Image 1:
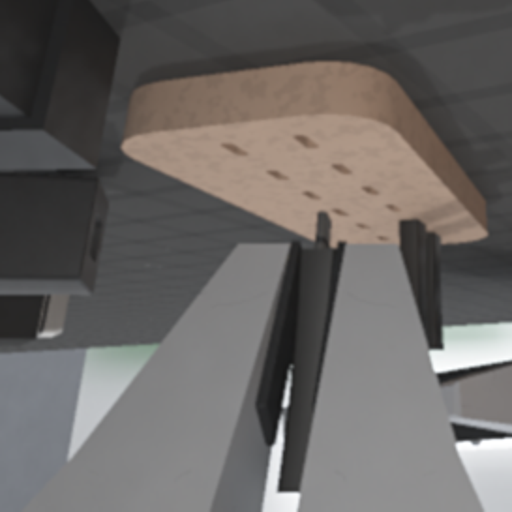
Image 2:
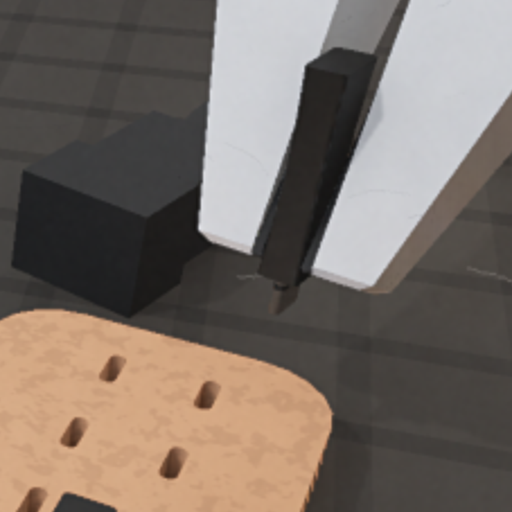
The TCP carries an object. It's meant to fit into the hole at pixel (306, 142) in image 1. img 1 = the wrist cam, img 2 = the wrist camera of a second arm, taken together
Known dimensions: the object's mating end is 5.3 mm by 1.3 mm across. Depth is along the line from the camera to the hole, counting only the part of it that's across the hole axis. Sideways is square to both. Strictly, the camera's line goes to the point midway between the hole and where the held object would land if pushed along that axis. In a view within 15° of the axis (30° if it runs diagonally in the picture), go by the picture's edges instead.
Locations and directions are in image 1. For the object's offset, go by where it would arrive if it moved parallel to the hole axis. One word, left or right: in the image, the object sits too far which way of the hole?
right
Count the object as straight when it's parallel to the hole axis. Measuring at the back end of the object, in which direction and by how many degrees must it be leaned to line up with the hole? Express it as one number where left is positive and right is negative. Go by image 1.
-2.0°
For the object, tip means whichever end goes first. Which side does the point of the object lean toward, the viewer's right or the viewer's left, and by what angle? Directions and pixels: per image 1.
The viewer's right, 2.0°
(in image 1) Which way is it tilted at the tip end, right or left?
right
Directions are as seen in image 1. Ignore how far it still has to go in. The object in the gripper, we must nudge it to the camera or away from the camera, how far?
Away from the camera, 6 mm.
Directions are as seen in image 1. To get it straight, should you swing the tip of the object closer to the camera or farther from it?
closer
